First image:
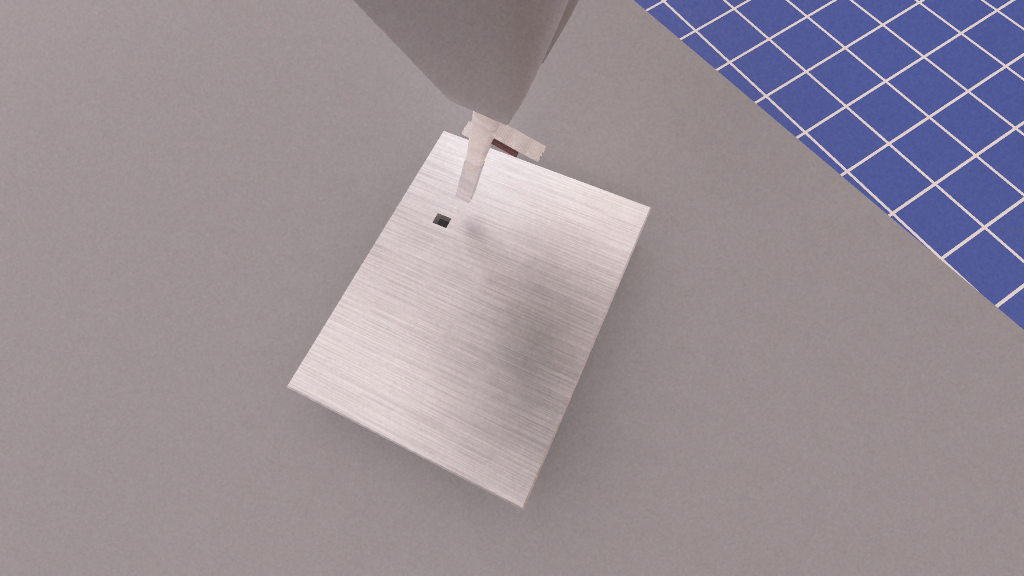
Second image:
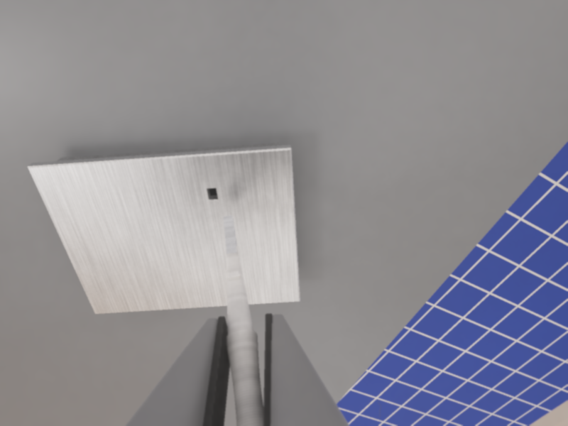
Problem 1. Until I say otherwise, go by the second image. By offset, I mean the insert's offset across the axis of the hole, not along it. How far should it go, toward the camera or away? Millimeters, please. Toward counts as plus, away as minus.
+2.8 mm
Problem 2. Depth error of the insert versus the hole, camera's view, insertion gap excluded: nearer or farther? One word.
farther
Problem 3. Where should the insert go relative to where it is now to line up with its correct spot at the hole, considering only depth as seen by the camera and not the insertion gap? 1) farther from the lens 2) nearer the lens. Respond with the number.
2
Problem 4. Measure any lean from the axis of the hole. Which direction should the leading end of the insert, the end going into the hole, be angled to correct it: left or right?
right
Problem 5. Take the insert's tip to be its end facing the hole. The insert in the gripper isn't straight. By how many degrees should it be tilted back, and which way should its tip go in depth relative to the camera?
11°, tip away from the camera
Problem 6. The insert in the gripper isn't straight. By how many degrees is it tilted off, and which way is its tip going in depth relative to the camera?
11°, tip toward the camera
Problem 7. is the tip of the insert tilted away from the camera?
no
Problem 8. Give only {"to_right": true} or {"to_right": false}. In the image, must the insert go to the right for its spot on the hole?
{"to_right": false}
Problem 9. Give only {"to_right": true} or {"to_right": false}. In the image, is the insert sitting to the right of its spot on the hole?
{"to_right": true}
